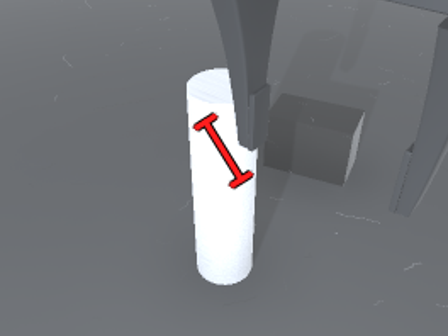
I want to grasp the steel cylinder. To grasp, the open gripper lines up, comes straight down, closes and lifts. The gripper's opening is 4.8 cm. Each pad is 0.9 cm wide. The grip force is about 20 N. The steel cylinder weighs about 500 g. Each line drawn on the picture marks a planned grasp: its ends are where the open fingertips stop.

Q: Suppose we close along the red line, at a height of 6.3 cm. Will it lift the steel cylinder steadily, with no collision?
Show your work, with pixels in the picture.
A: Open fingertips: (205, 122) and (241, 179)
Way in: a finger hits the steel cylinder at (232, 100).
Answer: No
